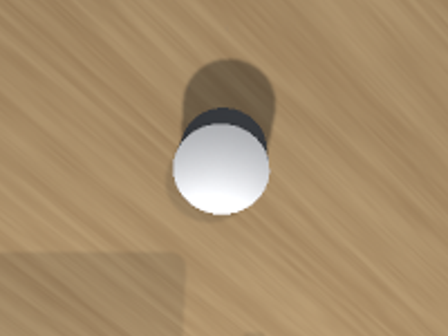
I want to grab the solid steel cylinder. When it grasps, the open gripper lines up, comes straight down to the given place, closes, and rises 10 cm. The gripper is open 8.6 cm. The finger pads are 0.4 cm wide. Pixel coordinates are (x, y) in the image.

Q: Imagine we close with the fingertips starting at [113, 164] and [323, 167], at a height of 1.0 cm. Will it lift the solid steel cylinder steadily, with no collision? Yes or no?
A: Yes
